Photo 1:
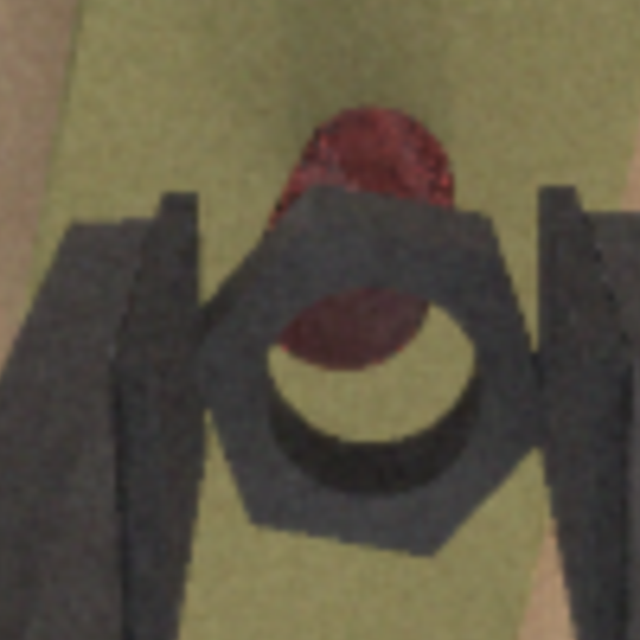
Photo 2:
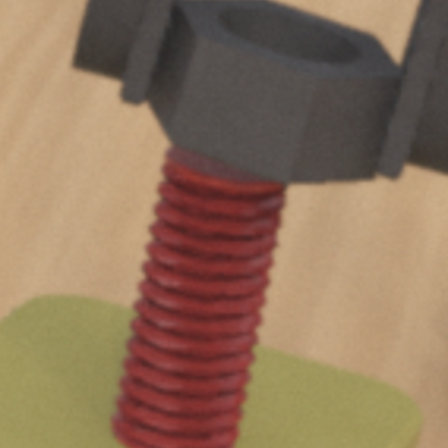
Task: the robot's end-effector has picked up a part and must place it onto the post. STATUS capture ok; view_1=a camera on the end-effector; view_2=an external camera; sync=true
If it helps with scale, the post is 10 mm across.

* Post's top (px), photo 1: (340, 287)
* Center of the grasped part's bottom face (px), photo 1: (371, 343)
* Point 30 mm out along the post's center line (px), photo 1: (275, 479)
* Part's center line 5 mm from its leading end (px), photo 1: (371, 371)
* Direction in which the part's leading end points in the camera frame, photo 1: [0.01, -0.26, 0.97]
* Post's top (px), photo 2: (228, 160)
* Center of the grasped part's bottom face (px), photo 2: (257, 141)
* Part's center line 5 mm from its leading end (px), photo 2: (275, 79)
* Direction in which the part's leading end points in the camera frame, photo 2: [-0.24, 0.92, 0.32]
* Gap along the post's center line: 0.26 cm
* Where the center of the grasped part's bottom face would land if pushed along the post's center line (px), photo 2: (250, 174)
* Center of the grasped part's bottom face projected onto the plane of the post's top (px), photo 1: (375, 328)
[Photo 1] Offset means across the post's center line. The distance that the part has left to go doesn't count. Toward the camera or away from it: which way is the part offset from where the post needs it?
Away
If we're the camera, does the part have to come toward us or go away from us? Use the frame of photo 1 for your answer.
toward us
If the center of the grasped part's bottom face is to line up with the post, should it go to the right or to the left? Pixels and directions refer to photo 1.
Left
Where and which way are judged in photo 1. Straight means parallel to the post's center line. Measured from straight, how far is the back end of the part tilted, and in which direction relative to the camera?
2°, toward the camera
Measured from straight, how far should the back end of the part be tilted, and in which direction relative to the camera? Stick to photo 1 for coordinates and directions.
2°, away from the camera
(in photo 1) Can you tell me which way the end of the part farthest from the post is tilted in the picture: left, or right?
Right
